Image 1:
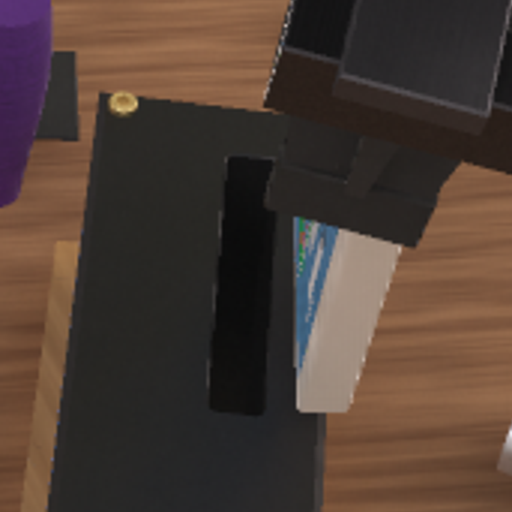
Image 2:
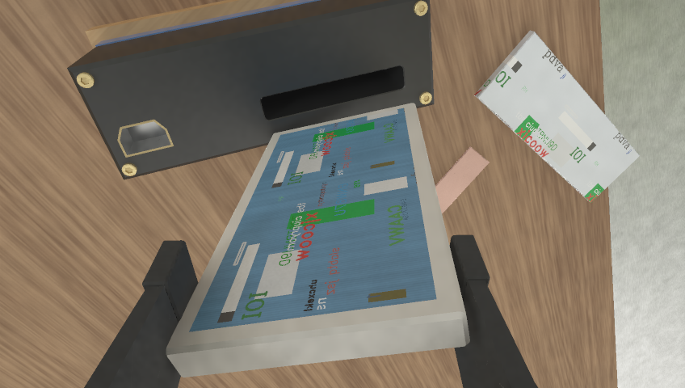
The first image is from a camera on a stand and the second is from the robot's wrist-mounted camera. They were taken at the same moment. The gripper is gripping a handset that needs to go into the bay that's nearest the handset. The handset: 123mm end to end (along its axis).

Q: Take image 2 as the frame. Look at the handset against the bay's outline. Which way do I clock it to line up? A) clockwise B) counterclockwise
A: A

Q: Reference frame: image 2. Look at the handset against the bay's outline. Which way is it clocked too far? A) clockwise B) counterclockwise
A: B

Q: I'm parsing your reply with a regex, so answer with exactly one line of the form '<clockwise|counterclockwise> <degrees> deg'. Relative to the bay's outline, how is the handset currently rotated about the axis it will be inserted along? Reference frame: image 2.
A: counterclockwise 5 deg

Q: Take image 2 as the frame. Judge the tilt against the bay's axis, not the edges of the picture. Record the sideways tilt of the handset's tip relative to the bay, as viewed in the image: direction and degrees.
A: Right, 17°

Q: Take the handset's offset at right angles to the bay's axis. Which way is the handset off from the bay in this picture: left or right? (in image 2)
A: right

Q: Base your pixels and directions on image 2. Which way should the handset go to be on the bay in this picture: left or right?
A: left

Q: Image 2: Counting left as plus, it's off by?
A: -2 mm

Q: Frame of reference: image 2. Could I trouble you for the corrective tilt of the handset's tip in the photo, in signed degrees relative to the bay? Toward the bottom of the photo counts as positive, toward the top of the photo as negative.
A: +2°

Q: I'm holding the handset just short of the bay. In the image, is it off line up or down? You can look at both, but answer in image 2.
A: down

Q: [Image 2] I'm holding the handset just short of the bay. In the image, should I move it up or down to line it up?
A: up

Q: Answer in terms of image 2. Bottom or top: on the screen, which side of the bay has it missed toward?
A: bottom

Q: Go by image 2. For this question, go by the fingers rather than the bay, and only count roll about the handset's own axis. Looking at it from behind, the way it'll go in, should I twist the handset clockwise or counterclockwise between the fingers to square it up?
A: clockwise

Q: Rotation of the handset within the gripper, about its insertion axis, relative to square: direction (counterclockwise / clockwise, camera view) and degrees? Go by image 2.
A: counterclockwise, 13°
